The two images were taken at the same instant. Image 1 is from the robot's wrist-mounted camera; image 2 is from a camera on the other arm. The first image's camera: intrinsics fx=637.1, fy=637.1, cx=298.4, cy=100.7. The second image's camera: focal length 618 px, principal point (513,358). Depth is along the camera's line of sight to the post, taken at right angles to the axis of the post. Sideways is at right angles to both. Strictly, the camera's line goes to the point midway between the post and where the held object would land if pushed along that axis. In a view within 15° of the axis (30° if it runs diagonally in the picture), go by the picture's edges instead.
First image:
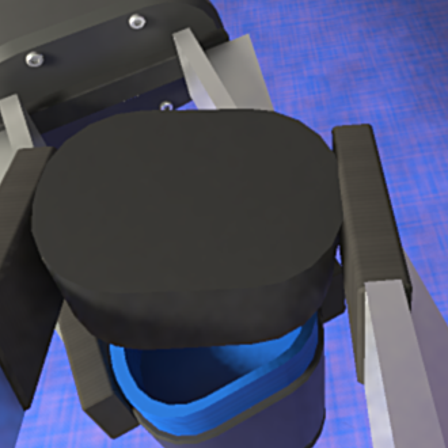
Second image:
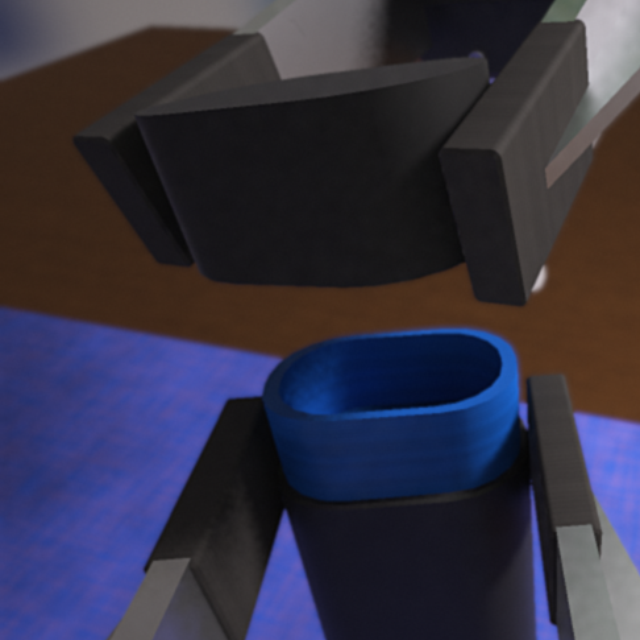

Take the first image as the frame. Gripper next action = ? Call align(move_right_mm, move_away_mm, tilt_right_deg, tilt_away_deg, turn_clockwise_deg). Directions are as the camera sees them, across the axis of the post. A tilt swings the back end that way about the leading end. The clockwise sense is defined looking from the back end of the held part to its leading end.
align(-2.1, -3.0, -5, 0, -24)
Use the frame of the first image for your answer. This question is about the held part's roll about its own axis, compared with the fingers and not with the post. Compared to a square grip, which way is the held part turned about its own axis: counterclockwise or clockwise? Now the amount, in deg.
0 deg
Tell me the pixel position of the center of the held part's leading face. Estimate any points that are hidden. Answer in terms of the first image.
(201,256)
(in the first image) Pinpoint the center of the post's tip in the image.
(215,321)
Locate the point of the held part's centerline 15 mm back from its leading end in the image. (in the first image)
(196,216)
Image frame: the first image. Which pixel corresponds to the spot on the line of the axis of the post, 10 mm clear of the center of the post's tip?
(208,305)
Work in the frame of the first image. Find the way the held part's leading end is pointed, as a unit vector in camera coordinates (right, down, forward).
[-0.05, 0.65, 0.76]
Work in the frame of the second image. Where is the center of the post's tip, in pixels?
(392,369)
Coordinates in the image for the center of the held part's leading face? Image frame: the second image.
(354,241)
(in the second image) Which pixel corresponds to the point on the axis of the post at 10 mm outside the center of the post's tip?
(384,321)
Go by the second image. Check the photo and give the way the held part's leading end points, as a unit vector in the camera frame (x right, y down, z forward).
[0.13, 0.86, 0.50]
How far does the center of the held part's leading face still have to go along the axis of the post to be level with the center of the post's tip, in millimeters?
26.1 mm
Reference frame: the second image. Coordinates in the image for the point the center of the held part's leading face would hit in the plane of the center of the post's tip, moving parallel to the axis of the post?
(378,378)
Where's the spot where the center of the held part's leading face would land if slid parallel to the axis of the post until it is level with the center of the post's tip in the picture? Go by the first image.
(219,305)
